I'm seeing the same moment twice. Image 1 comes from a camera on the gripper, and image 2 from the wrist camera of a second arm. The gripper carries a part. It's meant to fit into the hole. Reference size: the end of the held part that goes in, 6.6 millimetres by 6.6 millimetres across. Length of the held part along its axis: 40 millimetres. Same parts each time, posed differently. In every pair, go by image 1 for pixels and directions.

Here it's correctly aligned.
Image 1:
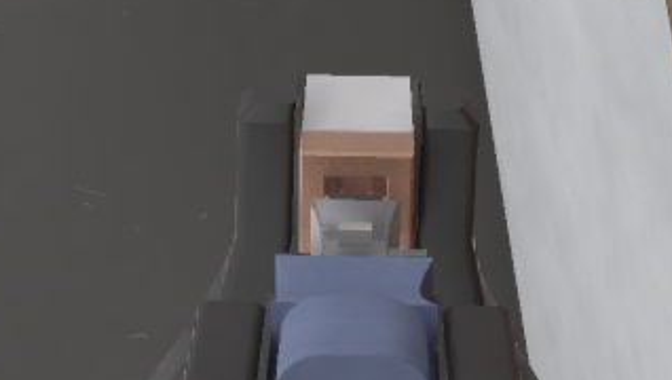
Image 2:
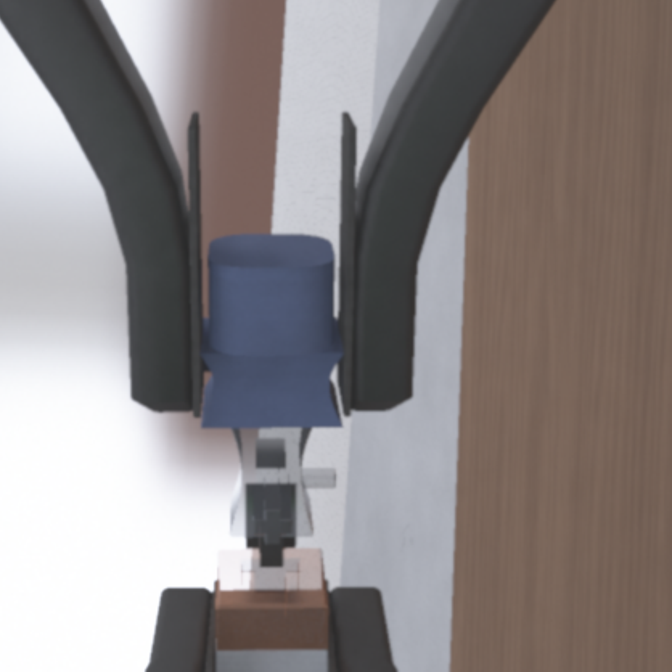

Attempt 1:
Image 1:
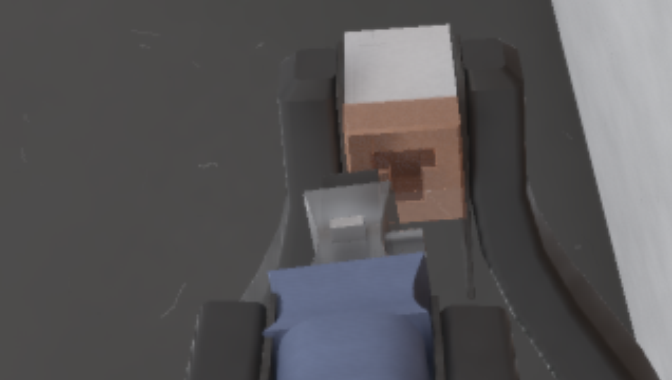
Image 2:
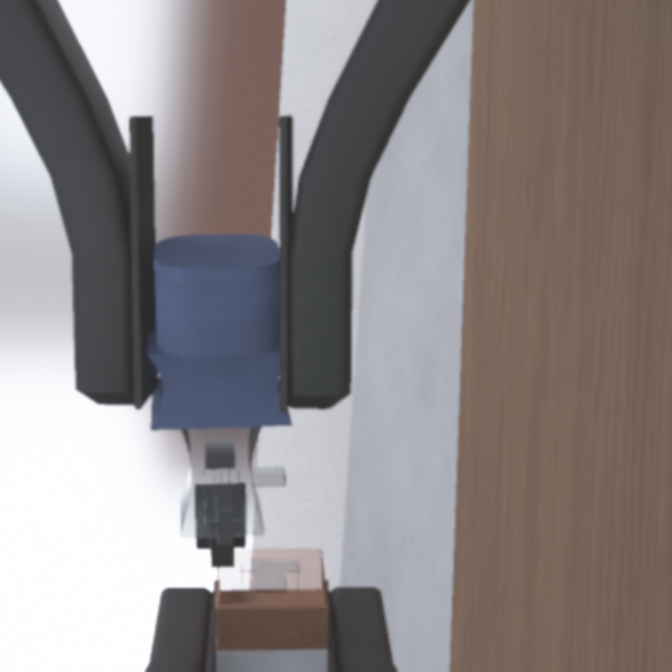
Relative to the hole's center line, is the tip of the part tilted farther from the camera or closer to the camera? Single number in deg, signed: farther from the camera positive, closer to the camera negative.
0

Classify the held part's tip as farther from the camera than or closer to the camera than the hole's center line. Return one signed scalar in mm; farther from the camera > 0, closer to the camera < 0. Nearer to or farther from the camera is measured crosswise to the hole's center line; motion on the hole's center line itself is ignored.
0.1

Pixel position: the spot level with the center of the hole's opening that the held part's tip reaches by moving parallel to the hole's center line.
x=353, y=179

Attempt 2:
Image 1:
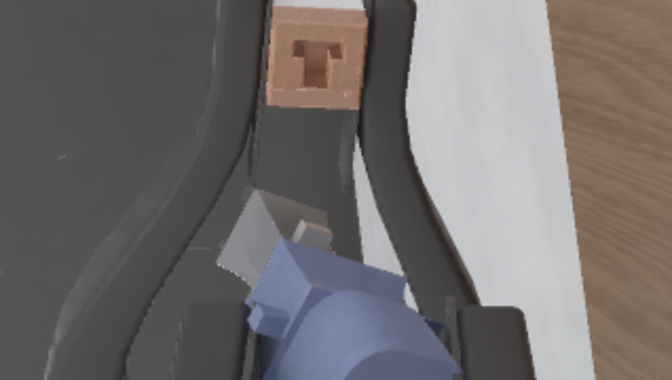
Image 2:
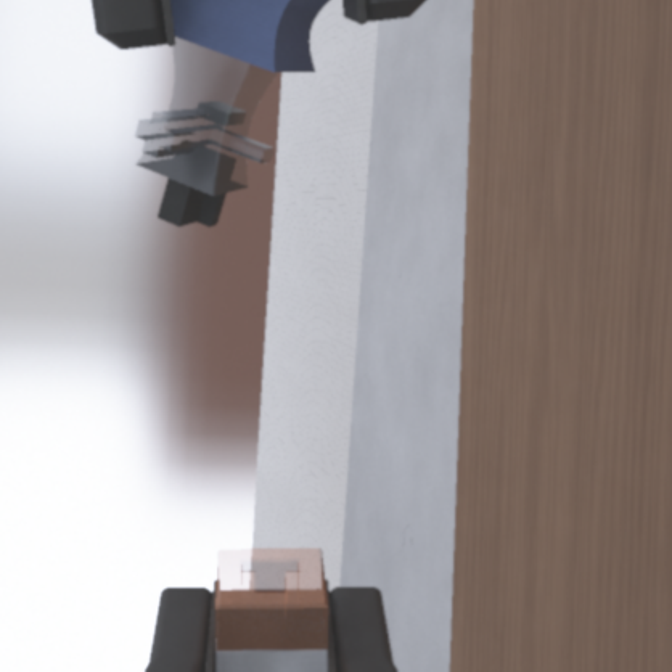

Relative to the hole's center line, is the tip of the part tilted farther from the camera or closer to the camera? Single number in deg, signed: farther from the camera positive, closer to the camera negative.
-4

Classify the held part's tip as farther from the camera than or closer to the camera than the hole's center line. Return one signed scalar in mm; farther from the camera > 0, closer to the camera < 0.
-2.3

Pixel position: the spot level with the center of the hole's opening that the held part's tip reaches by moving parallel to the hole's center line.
x=247, y=60
